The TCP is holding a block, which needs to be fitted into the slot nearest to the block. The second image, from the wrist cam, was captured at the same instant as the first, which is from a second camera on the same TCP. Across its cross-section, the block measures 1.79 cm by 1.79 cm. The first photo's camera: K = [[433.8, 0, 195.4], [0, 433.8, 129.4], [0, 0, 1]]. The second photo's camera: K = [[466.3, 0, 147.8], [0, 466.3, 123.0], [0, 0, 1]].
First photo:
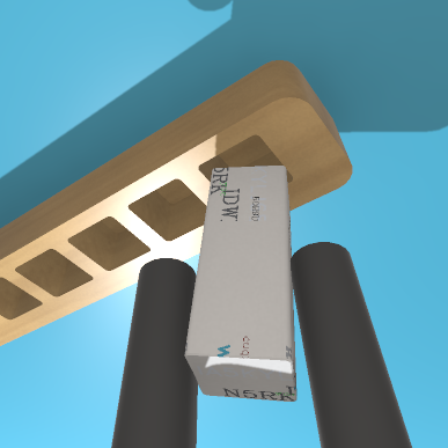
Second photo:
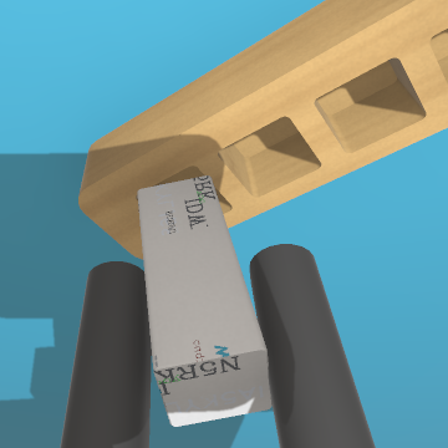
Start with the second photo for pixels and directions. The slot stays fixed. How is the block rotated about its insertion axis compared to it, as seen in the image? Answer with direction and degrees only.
clockwise 26 degrees
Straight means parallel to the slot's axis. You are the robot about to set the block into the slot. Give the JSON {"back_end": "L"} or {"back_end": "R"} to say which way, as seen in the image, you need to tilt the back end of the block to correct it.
{"back_end": "L"}
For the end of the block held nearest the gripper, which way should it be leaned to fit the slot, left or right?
left
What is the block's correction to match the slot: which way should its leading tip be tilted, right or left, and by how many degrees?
Right, 6 degrees
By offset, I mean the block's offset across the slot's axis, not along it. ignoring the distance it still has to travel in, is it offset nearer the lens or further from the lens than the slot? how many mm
nearer the lens, 2.1 mm
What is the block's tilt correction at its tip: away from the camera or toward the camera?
The tip needs 5° toward the camera.
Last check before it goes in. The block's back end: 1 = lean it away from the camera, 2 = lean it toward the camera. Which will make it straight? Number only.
1
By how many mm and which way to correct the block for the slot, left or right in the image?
1.3 mm right
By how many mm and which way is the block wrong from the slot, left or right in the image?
1.3 mm left
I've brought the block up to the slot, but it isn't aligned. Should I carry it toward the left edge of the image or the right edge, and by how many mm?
The right edge, 1.3 mm
